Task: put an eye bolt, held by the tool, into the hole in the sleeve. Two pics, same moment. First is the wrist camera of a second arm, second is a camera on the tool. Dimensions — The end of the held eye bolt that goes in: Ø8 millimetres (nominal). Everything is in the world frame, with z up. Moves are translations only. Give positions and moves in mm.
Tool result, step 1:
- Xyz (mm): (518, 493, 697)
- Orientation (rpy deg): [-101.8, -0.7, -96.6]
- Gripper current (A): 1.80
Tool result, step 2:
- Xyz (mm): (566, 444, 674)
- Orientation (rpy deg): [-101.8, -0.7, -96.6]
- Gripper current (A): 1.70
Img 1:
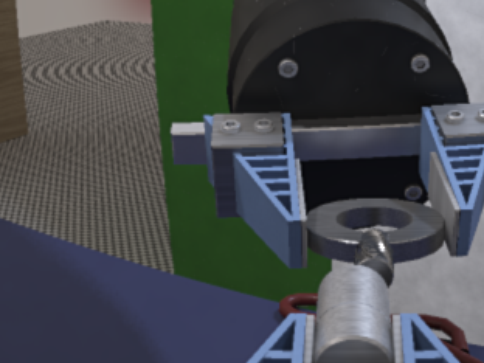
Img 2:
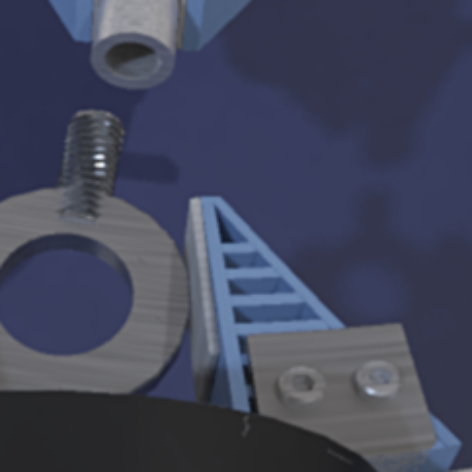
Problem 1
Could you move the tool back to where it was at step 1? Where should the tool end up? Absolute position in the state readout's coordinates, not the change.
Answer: (518, 493, 697)
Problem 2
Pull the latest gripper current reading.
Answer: 1.70 A
